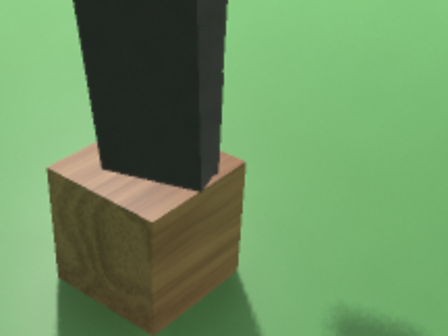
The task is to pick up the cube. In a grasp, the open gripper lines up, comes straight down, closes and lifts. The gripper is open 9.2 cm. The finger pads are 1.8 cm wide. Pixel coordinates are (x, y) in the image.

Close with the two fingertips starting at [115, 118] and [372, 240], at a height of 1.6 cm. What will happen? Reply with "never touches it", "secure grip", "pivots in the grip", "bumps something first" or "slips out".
never touches it
